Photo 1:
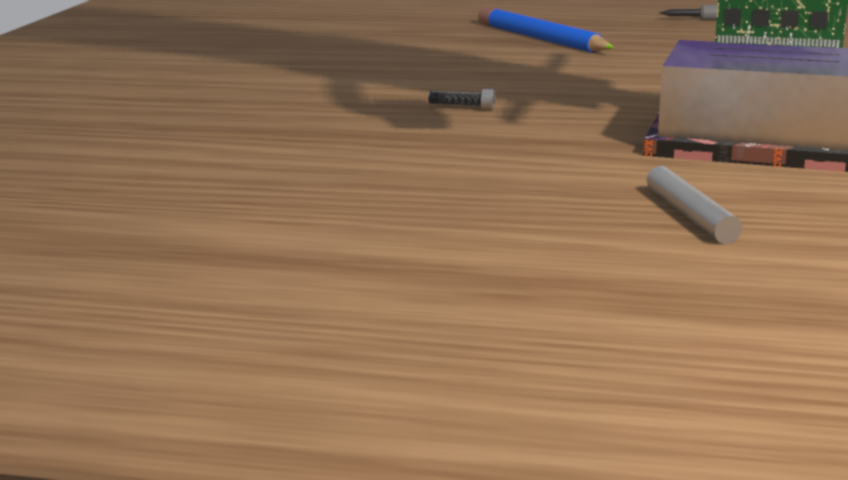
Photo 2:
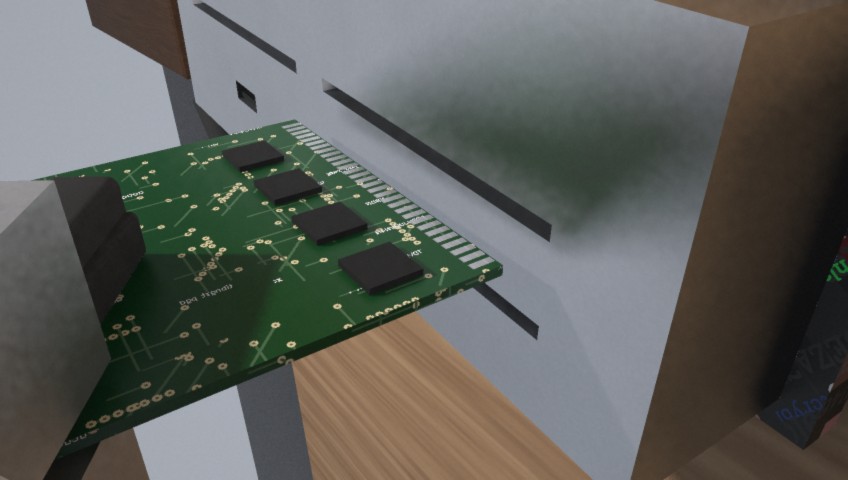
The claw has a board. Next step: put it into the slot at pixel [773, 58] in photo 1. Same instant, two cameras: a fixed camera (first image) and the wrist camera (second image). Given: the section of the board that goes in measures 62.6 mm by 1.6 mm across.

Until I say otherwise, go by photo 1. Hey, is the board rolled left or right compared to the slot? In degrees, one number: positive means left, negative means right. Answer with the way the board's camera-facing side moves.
-2.0
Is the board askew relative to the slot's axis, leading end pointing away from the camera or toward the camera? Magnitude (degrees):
0.4° away
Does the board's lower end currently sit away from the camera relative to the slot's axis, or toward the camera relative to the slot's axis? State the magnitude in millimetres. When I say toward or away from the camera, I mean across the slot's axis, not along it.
5.8 mm away
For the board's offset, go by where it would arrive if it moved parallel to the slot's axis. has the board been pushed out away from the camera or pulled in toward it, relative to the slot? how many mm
pushed out away from the camera, 5.8 mm
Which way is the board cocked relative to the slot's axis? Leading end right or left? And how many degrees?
0.0°
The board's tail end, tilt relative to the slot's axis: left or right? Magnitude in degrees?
0.0°
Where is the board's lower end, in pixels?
(778, 45)
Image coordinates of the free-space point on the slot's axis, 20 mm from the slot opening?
(776, 18)
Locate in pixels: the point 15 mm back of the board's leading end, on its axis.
(780, 15)
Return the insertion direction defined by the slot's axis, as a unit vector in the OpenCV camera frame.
[0.02, 0.93, 0.36]
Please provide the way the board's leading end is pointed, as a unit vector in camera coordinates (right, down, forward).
[0.02, 0.93, 0.37]
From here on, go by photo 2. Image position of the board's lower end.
(379, 182)
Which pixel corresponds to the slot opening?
(414, 144)
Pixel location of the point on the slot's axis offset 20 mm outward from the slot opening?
(300, 176)
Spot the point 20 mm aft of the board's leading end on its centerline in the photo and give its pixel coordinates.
(264, 216)
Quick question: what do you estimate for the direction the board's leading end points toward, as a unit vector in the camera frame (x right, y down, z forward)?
[0.83, -0.29, 0.48]
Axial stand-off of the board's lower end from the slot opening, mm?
5.6 mm
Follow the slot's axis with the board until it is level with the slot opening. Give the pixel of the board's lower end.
(408, 173)
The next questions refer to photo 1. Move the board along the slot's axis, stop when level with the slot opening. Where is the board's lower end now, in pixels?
(777, 56)
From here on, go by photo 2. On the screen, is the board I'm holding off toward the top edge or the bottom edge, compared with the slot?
bottom
